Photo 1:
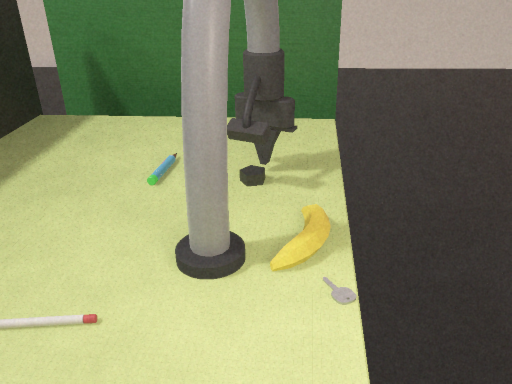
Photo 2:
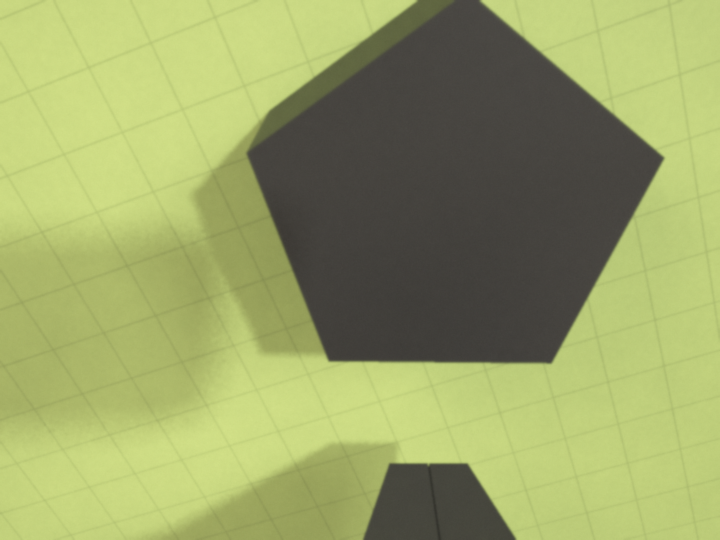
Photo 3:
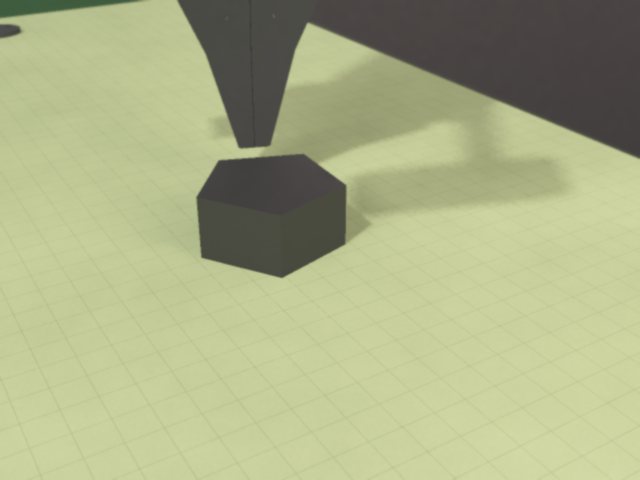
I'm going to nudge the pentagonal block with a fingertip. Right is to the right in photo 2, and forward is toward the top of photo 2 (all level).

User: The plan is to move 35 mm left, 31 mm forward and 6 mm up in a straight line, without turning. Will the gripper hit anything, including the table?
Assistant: No
